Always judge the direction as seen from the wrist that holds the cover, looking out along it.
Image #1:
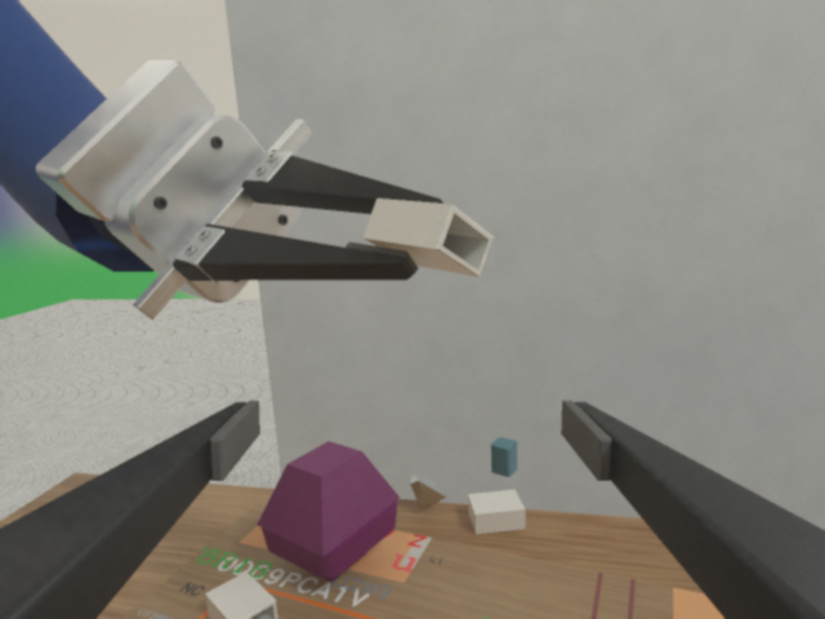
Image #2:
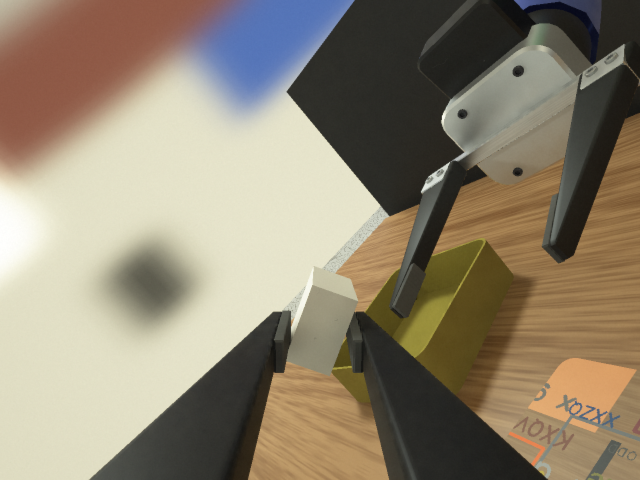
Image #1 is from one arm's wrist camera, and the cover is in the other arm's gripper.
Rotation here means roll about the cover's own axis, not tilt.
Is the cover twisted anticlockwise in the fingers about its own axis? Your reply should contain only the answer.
No
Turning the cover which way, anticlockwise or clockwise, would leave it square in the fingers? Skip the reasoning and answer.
Anticlockwise
